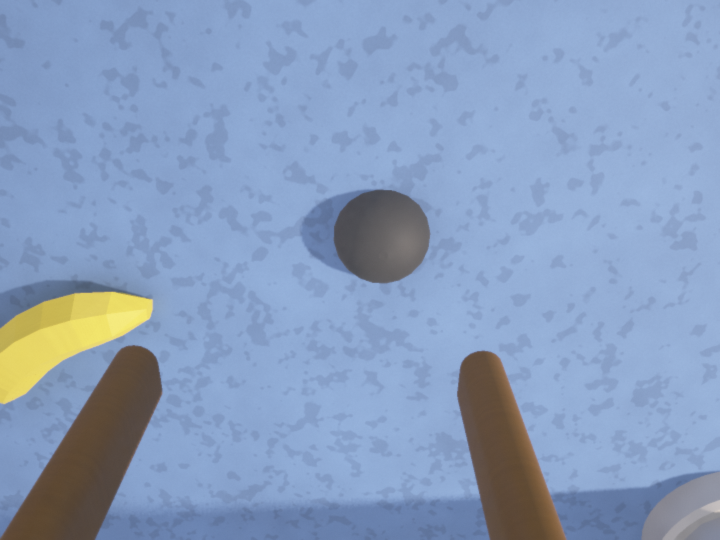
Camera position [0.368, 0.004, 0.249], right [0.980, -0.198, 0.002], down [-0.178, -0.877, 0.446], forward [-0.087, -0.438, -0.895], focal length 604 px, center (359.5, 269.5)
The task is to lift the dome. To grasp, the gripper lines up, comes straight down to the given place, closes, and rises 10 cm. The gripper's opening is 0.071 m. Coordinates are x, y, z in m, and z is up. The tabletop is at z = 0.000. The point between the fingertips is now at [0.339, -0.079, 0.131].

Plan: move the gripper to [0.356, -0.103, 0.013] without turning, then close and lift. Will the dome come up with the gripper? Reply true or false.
false

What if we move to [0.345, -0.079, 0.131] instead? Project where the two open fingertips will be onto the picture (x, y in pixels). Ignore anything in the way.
[187, 369] and [484, 373]

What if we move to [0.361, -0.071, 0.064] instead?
[276, 221] and [490, 225]

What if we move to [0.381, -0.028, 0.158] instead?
[257, 170] and [710, 179]
